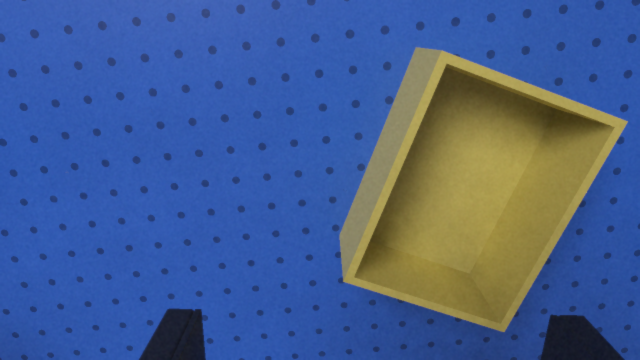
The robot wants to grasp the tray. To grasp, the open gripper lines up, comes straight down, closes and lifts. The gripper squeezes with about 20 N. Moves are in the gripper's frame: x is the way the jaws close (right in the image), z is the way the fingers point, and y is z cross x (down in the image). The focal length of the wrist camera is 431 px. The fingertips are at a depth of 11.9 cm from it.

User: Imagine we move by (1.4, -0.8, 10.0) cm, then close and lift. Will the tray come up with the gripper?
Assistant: Yes.

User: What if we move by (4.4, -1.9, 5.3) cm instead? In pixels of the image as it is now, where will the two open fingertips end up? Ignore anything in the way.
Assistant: (354, 206) and (601, 210)

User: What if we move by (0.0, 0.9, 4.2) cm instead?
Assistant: (235, 284) and (483, 288)
